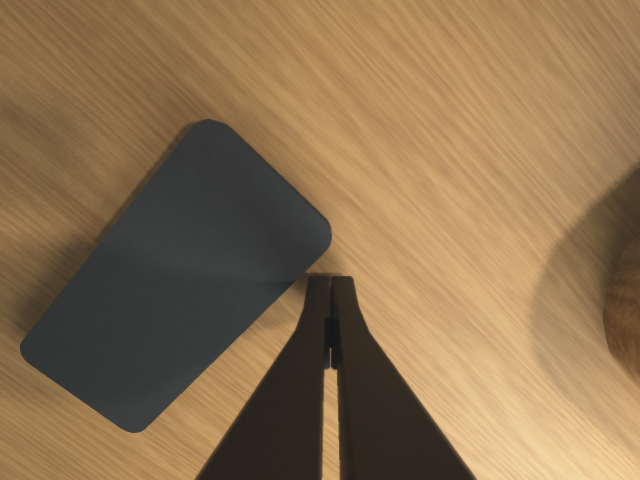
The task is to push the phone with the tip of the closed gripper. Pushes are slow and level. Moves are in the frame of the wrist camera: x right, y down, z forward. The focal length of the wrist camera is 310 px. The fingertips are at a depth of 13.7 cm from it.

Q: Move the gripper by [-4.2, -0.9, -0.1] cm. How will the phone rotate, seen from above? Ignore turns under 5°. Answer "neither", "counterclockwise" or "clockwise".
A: counterclockwise

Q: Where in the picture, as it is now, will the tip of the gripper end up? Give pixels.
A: [234, 277]
